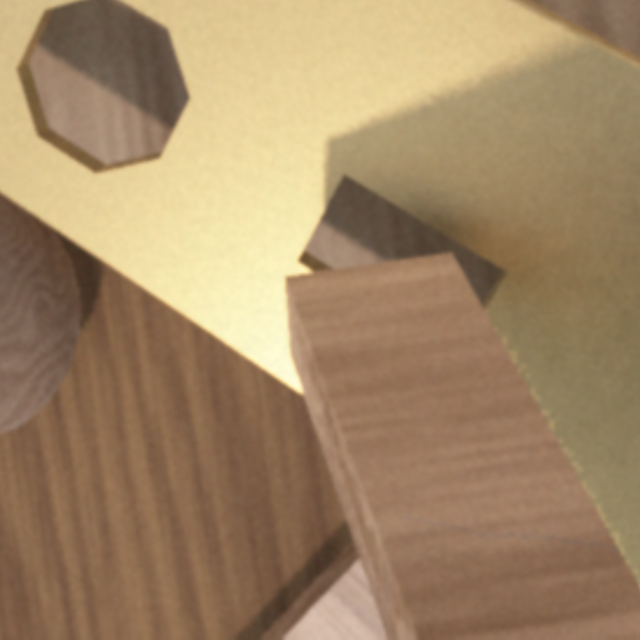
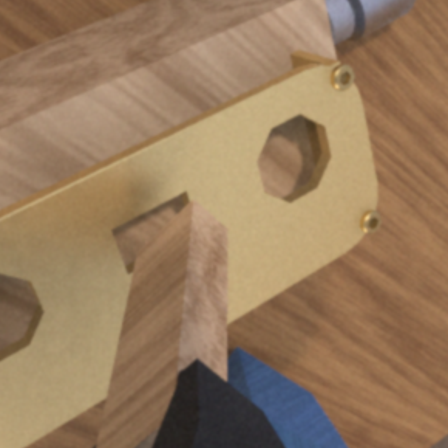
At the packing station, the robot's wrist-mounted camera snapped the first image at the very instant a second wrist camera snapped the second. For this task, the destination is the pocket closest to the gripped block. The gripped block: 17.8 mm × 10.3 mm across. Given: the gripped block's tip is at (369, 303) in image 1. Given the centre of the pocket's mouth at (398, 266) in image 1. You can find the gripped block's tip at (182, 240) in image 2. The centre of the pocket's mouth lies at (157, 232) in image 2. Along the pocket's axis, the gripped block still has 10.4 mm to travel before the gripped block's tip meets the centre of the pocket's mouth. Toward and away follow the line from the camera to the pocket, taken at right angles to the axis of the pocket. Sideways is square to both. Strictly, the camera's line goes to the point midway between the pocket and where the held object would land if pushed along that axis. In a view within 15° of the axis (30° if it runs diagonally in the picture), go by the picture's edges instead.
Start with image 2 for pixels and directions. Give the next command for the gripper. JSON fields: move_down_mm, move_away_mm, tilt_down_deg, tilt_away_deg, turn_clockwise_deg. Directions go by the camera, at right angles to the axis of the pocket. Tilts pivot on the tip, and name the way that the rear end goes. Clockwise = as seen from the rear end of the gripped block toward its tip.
{"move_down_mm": 1.8, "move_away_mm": 0.4, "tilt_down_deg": -24, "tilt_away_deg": 21, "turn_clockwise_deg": 30}
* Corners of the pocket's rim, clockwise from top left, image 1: (343, 174), (507, 272), (455, 362), (296, 261)
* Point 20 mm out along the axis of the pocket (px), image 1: (374, 338)
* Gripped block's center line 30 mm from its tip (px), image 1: (479, 549)
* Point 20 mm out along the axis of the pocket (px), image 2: (200, 263)
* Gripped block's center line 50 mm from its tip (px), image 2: (167, 376)
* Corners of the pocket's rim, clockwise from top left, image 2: (111, 230), (186, 190), (200, 235), (128, 274)
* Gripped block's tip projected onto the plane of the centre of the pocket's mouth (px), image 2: (161, 225)
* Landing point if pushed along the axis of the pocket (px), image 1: (382, 268)
